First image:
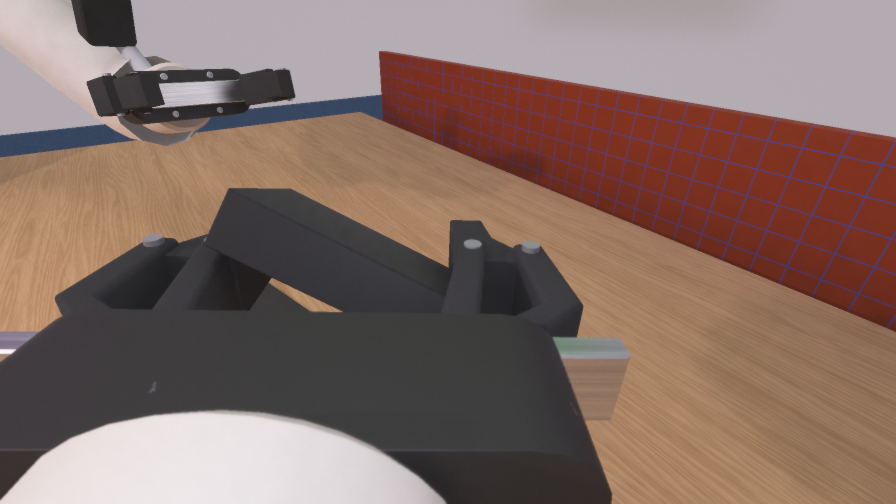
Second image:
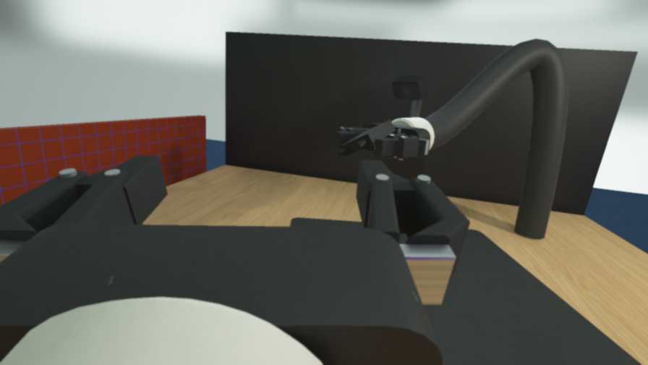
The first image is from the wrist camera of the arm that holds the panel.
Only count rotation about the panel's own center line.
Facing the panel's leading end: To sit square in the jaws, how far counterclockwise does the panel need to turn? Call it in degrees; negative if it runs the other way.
-26
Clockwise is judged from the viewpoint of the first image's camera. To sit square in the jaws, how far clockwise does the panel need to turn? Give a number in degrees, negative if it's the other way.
-26
